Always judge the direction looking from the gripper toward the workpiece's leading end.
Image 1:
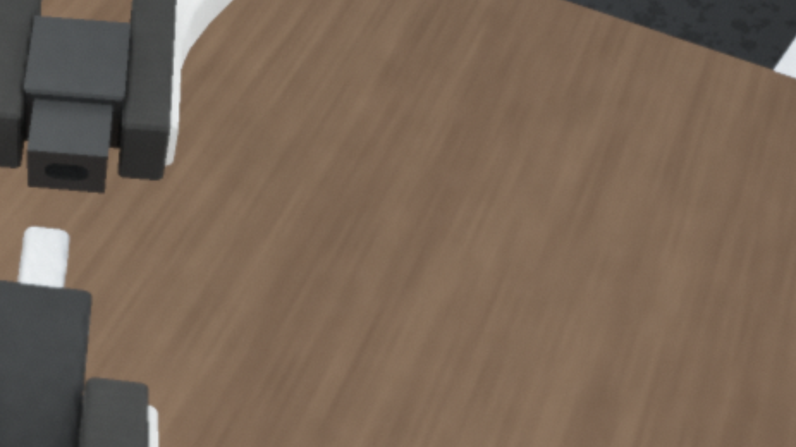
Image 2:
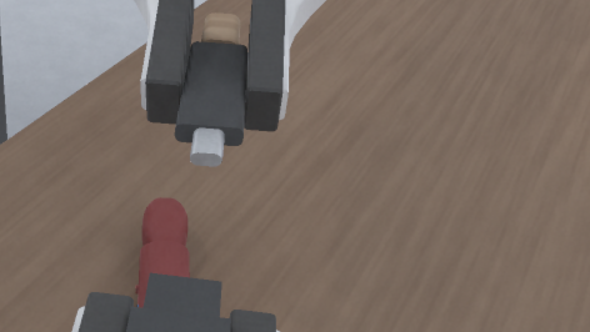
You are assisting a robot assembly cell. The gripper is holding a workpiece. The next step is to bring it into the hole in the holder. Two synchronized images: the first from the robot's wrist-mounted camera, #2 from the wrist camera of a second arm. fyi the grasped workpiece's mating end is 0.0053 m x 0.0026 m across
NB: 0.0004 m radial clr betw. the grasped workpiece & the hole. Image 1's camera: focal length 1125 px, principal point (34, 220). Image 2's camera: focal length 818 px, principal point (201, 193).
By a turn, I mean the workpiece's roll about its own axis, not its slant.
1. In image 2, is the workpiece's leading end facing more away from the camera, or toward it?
Toward
